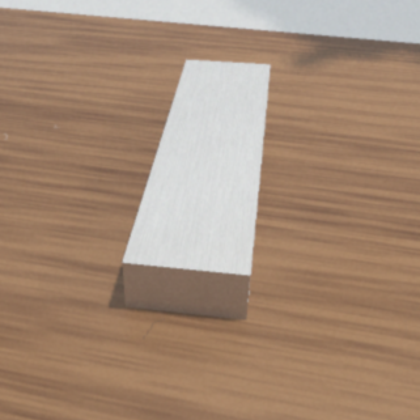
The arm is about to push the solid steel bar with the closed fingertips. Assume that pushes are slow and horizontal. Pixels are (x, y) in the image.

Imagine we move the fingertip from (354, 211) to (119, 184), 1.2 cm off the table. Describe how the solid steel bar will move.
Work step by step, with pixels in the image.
In the image, it goes mostly left.
The center of mass is at (210, 164). Projected to the push's height, it's at (210, 158).
The push's line passes below the center of mass.
Pushing left, below the center of mass, turns it clockwise.
Answer: It slides, and turns clockwise by about 40° (seen from above).
